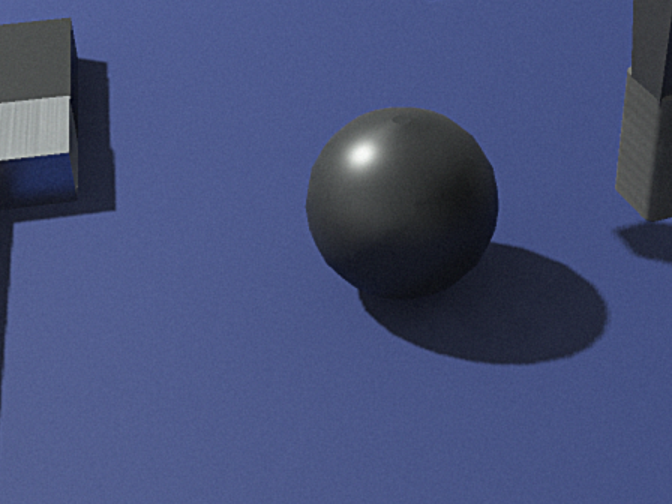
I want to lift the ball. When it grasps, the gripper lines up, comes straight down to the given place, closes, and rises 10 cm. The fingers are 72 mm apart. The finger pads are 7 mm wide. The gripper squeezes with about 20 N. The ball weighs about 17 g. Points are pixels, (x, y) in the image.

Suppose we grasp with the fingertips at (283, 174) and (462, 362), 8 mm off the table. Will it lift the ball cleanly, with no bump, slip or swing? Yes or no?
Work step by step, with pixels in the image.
Way in: clear.
The fingers overlap it by 28 mm from their tips.
Width at the pads: 36 mm
Once gripped, the pads press on it about 20° from head-on.
Weight: about 17 g
Center of mass: (402, 202), 9 mm horizontally from the middle of where it's gripped
The pads can hold that.
Answer: Yes
